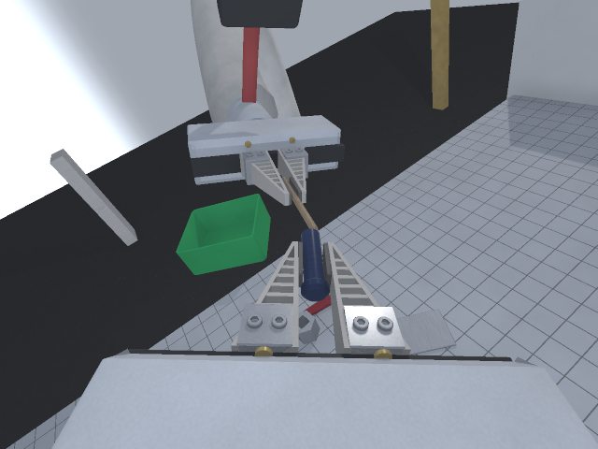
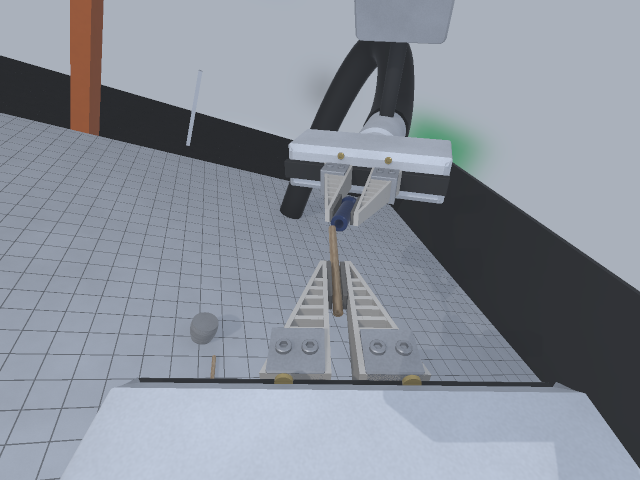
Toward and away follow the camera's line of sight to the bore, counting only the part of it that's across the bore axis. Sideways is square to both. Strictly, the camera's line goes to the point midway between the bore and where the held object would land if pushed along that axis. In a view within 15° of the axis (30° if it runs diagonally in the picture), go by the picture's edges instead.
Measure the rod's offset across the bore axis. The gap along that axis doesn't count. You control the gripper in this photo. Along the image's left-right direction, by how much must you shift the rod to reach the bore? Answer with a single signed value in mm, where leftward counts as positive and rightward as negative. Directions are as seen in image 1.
+2.5 mm
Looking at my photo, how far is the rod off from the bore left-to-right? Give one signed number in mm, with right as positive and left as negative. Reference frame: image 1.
+2.5 mm
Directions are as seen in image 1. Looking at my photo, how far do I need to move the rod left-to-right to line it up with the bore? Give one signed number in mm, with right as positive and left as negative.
-2.5 mm
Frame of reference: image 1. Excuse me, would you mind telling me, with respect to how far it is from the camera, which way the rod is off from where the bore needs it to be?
Too far from the camera
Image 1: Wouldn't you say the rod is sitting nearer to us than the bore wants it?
No
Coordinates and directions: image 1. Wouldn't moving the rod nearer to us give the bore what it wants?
Yes
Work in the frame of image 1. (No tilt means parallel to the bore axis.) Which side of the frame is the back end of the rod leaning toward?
Left
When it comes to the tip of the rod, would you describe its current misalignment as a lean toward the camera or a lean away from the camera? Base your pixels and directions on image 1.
Toward
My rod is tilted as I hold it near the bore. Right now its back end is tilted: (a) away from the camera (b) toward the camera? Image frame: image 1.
a
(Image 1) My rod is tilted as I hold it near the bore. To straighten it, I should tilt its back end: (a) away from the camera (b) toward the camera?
b
